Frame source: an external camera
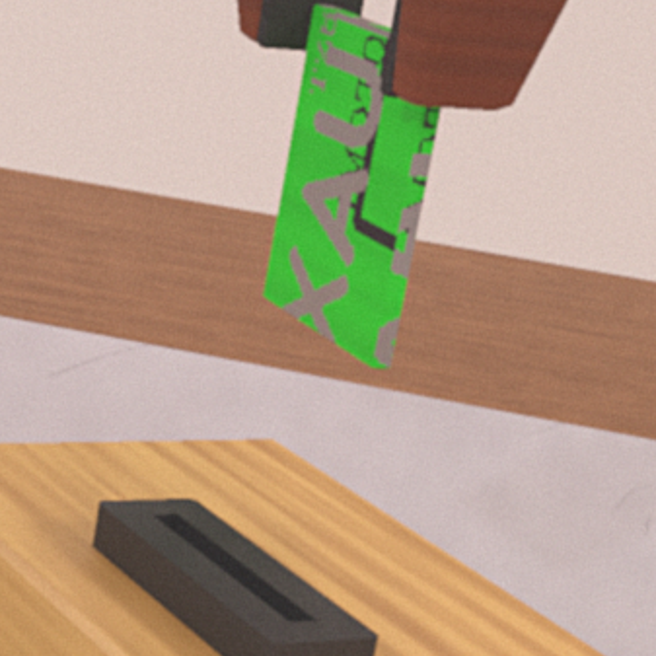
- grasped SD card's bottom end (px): x=323, y=331
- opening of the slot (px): x=230, y=565
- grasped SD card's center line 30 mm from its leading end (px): x=376, y=46
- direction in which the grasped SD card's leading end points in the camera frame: [-0.13, 0.95, 0.30]
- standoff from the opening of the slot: 12.1 mm
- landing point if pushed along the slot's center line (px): x=303, y=441
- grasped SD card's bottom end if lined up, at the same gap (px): x=252, y=435

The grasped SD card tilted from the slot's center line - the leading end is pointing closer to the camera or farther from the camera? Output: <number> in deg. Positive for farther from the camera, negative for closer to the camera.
1

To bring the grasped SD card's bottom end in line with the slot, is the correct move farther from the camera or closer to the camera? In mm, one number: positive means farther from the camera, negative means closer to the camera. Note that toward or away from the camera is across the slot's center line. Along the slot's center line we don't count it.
-41.1

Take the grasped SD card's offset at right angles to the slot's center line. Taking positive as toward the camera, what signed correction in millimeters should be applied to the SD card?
+41.1 mm

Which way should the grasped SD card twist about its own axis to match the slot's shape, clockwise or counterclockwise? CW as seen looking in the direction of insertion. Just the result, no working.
counterclockwise
